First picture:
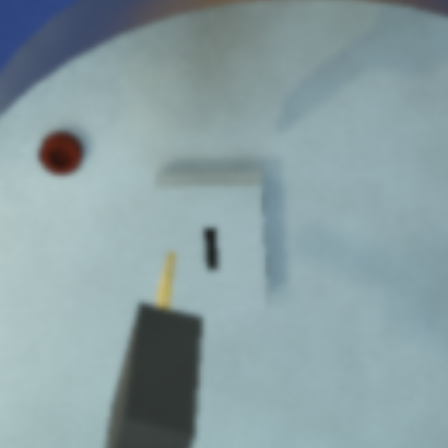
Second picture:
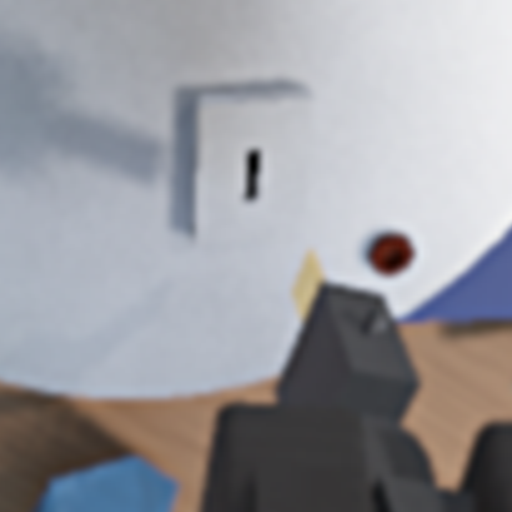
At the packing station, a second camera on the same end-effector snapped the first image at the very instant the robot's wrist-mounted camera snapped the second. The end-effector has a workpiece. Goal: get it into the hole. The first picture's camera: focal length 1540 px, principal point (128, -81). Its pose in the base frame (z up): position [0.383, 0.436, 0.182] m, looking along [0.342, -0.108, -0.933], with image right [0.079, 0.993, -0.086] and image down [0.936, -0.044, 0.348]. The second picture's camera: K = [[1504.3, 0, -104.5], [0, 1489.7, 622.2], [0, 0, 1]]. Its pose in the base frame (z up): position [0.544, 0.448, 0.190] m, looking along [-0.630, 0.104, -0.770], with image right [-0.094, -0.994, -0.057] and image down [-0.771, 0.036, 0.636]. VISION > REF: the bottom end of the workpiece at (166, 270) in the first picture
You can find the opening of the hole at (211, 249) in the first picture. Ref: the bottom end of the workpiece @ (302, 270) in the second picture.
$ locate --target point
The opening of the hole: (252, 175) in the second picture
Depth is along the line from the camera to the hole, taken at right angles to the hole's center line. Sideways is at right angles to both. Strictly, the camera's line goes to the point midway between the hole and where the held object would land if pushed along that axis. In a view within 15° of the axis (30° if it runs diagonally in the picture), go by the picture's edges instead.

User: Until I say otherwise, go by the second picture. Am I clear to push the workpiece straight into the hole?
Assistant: No. Twist the workpiece 17.1° counterclockwise, as seen from its rear end. Shift the workpiece 2 mm left and 6 mm towards the camera. Then guide it straight in.
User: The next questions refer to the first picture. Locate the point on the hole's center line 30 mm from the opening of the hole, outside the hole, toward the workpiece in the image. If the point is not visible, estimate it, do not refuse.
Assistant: (200, 426)
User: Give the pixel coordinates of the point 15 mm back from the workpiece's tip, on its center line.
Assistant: (156, 360)
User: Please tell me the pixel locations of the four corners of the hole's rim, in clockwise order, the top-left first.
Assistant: (203, 227), (216, 227), (219, 271), (206, 271)
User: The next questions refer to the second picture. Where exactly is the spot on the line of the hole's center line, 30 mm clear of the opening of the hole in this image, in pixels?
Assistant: (293, 307)
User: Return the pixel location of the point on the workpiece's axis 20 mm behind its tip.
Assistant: (335, 367)
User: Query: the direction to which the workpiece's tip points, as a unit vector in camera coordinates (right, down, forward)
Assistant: [0.06, -0.64, 0.77]
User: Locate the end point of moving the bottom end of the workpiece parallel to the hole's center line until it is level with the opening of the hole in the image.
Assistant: (285, 219)
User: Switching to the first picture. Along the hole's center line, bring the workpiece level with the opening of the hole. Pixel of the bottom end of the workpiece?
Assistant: (173, 208)
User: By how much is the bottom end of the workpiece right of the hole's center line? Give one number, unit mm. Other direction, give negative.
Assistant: -5
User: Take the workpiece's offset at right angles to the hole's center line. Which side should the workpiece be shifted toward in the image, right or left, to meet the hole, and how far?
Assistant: Right, 5 mm
